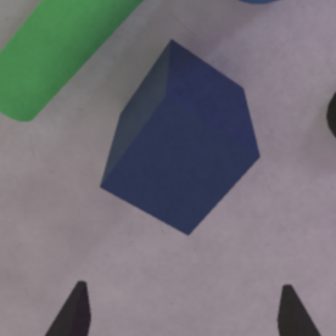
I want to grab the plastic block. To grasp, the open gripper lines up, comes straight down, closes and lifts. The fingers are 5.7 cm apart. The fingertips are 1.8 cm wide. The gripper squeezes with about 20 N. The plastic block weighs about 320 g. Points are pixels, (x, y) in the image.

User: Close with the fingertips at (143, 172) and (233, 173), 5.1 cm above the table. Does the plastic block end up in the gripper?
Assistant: No
